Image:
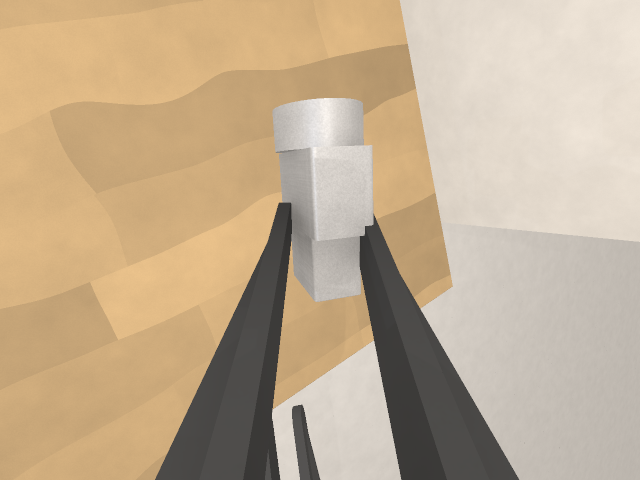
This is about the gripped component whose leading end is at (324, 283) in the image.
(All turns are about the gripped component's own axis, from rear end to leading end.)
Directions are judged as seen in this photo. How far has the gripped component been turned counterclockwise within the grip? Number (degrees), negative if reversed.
16
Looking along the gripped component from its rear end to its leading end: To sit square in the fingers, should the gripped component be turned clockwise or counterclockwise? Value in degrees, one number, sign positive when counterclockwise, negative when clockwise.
-16
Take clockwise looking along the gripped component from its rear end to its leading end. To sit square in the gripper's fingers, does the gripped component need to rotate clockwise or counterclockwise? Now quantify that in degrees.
16 degrees clockwise
